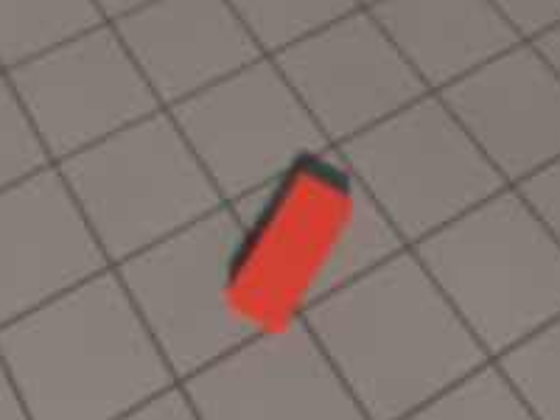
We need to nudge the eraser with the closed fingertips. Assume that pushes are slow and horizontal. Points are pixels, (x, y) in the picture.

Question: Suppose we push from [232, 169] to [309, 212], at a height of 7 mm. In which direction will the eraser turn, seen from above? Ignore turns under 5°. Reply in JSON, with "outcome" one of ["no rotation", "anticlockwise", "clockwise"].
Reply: {"outcome": "clockwise"}

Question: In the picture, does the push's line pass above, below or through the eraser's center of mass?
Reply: Above it

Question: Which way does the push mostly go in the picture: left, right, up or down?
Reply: right
